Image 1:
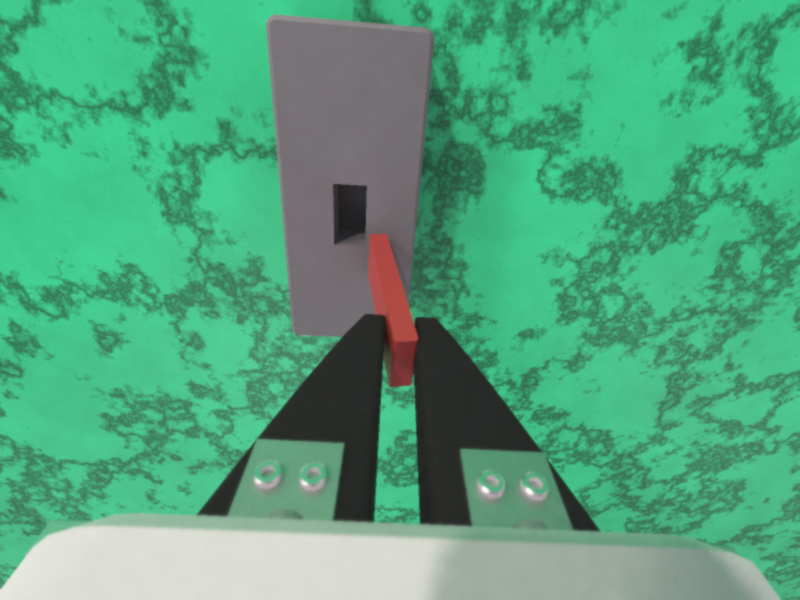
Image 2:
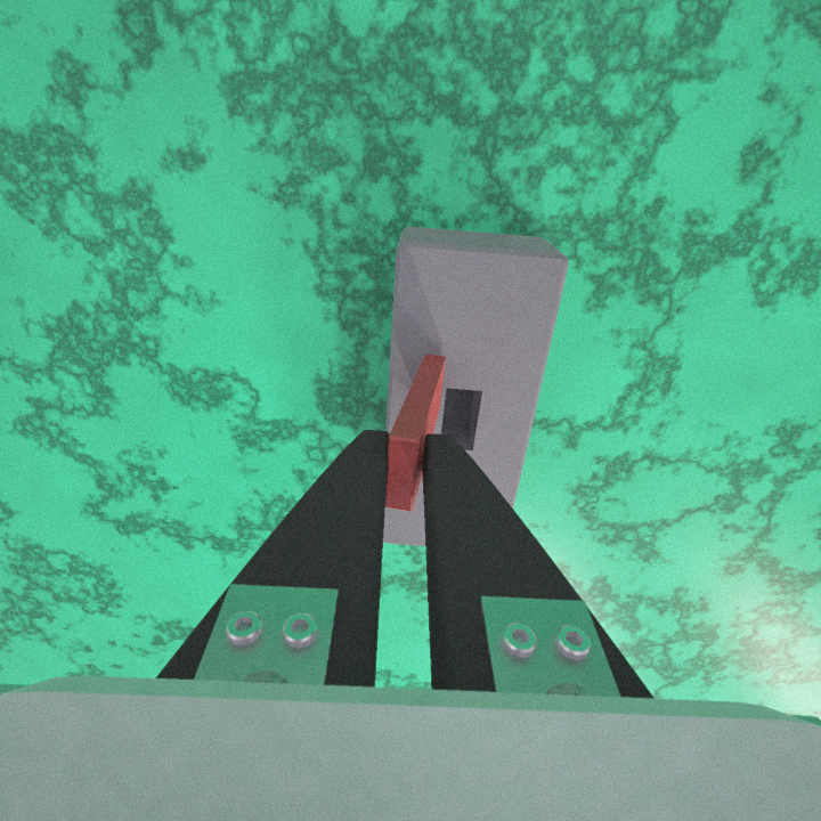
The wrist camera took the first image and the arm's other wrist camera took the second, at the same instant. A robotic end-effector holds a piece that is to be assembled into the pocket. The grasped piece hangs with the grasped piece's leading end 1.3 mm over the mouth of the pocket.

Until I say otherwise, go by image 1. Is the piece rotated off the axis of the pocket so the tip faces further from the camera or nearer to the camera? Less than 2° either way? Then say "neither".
Nearer
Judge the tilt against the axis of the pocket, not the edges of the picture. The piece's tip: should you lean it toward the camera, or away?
away
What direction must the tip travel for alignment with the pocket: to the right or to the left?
Left
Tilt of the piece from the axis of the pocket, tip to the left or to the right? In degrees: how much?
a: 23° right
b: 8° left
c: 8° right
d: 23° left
b
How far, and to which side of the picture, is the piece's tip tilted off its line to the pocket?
8° to the left
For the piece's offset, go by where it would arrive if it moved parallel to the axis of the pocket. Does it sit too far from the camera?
Yes.
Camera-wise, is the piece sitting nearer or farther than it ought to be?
farther
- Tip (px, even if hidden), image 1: (377, 254)
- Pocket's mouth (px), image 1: (349, 216)
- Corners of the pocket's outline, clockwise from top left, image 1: (333, 183), (366, 185), (365, 246), (334, 245)
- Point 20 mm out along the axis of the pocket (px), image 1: (346, 235)
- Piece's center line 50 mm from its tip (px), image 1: (395, 329)
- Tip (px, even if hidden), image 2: (432, 381)
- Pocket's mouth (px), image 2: (460, 420)
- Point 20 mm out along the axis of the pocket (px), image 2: (463, 449)
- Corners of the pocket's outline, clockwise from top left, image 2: (446, 388), (482, 391), (472, 450), (439, 448)
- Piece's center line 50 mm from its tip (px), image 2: (411, 445)
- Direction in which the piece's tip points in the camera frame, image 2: [0.16, -0.40, 0.90]
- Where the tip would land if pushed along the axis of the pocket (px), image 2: (432, 379)
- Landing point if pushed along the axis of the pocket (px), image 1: (377, 253)
